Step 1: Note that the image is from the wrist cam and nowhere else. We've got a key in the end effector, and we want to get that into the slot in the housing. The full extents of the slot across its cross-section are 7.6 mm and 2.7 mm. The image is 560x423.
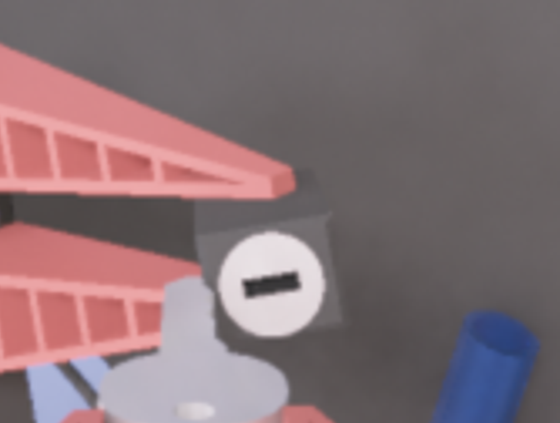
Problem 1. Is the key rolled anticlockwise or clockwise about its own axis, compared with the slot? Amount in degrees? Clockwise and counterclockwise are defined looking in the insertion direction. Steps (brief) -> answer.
Across its leading end, its midline runs from (184, 286) to (202, 286)
Matched to the slot, that would run from (185, 288) to (201, 285)
So it's rolled about 9° clockwise
Final answer: 9° clockwise
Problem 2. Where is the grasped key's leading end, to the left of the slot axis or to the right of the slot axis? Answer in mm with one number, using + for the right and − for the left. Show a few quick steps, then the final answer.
Leading end at (193, 286), slot at (271, 284)
Gap along the axis ≈ 0.6 mm
Pushed straight in, it lands at (193, 285)
Its miss has a component of 77.7 px to the left
Scale that way ≈ 7.73 px/mm
Offset = 77.7 / 7.73 = 10.1 mm
Final answer: -10.1
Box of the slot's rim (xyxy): [240, 269, 302, 299]
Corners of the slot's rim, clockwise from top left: (240, 279), (298, 269), (302, 290), (244, 299)
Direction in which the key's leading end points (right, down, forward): [0.03, -0.03, 1.00]
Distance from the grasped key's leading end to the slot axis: 10.1 mm
